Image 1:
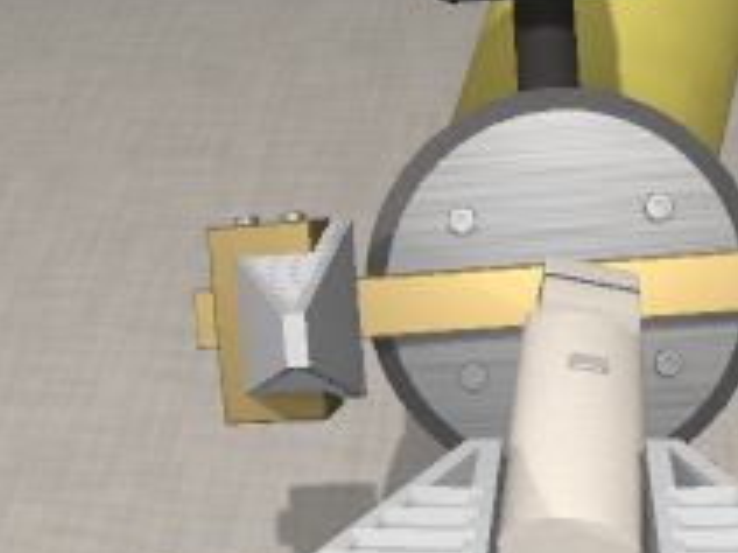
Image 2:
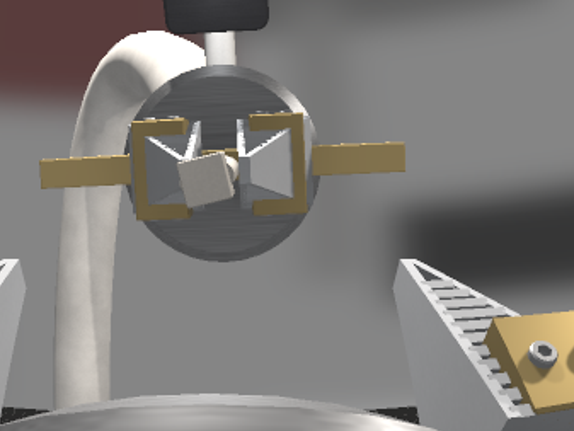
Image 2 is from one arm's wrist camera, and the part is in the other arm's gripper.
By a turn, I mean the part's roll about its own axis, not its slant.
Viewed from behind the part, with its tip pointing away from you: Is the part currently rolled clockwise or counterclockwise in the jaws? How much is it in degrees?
Clockwise, 11°
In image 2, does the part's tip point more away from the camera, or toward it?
Toward
